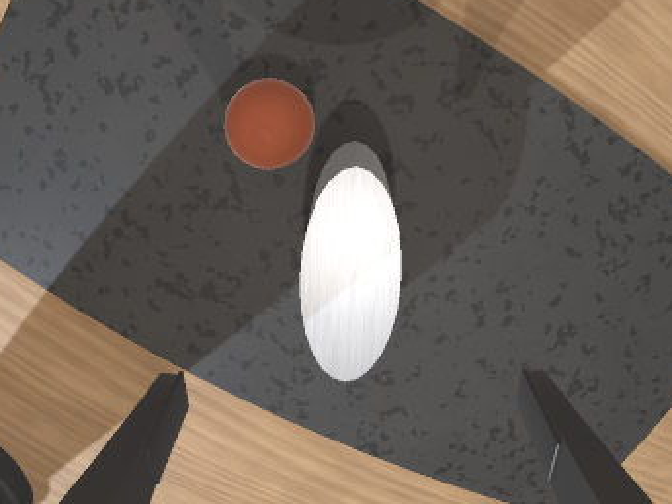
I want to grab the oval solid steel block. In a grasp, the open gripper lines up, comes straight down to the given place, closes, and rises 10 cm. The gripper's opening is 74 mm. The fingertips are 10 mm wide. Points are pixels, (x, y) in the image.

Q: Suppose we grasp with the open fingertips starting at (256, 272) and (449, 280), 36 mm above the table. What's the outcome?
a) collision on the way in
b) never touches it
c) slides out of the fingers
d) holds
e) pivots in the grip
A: d
